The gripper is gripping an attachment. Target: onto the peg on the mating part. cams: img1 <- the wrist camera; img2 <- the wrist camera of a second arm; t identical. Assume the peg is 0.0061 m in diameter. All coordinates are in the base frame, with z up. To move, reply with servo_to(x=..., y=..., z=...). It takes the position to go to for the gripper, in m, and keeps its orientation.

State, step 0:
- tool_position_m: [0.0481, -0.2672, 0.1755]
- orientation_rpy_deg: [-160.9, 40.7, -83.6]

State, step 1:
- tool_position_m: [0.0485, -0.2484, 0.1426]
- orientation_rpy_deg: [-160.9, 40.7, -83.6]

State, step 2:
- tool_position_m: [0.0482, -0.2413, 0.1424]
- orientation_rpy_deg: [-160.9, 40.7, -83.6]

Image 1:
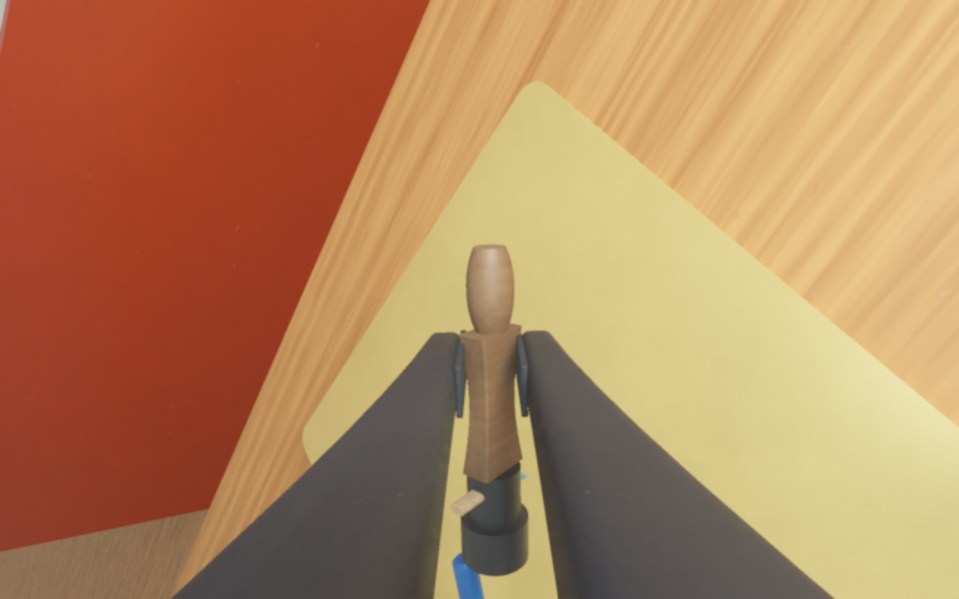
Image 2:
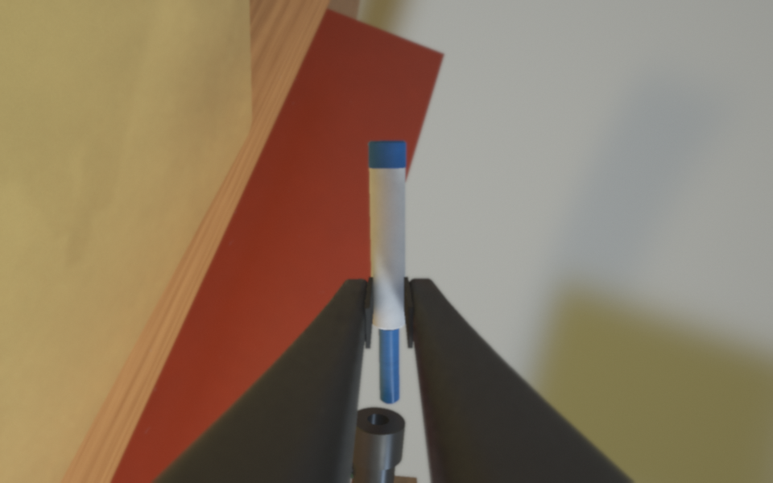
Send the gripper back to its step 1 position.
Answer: servo_to(x=0.0485, y=-0.2484, z=0.1426)

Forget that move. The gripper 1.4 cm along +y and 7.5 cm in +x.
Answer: servo_to(x=0.1232, y=-0.2273, z=0.1424)
